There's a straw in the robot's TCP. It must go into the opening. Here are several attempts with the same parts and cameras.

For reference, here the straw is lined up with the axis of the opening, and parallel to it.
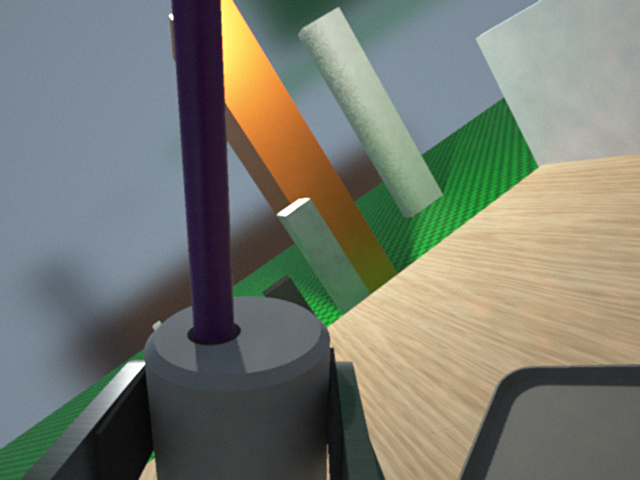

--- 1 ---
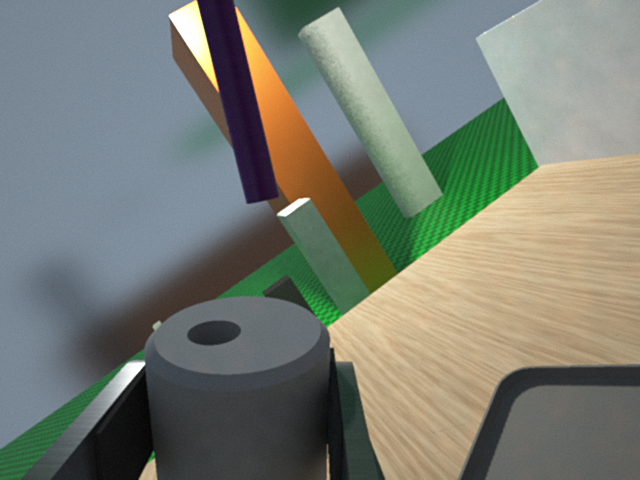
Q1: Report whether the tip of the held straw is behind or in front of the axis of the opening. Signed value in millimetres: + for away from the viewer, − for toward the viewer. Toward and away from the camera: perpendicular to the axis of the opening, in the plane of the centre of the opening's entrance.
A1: 25

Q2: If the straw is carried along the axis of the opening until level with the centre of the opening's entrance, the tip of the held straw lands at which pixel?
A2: (264, 290)

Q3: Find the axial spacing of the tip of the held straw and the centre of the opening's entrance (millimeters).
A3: 28 mm

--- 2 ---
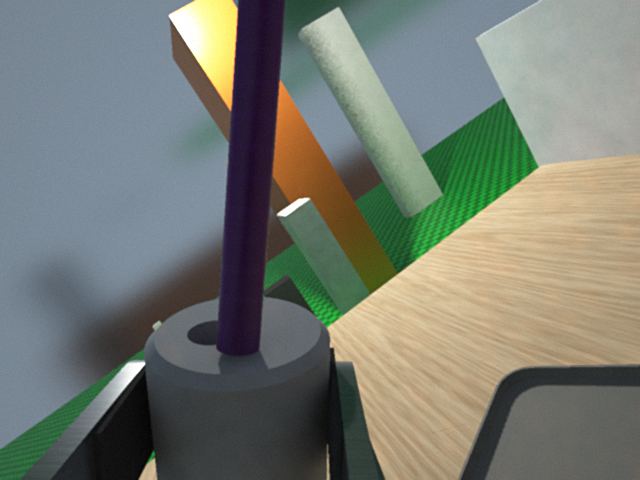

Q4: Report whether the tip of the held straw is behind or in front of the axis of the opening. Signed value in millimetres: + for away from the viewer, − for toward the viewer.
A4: -10

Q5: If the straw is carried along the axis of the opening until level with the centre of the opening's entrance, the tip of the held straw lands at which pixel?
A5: (238, 351)

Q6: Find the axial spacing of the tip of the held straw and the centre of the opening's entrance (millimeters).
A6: 1 mm

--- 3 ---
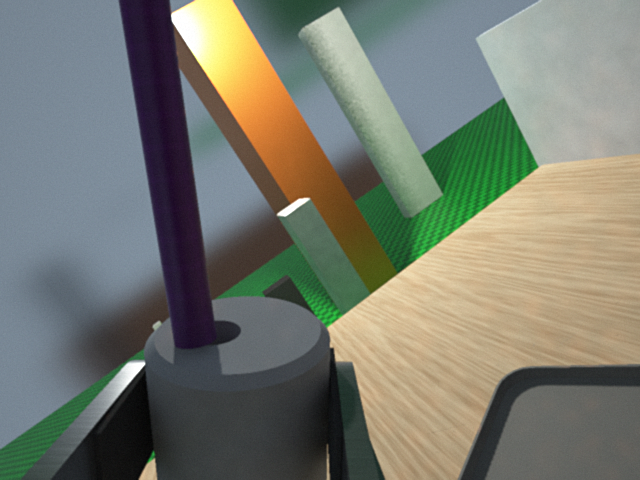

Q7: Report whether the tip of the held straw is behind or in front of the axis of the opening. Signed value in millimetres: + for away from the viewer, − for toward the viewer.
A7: -4

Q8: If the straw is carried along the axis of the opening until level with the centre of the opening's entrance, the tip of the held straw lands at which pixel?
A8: (195, 342)

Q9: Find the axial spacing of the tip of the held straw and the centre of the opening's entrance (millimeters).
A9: 1 mm
